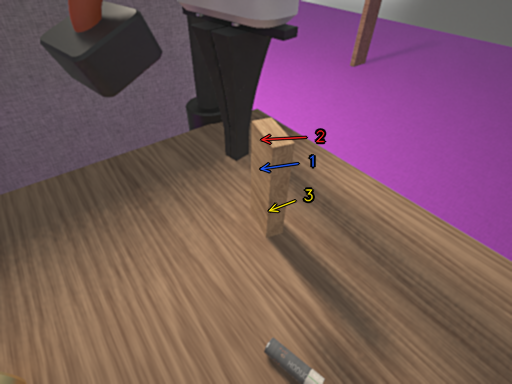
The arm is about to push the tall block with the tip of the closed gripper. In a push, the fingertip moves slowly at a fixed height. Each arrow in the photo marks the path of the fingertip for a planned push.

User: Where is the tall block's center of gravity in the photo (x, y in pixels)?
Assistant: (268, 182)
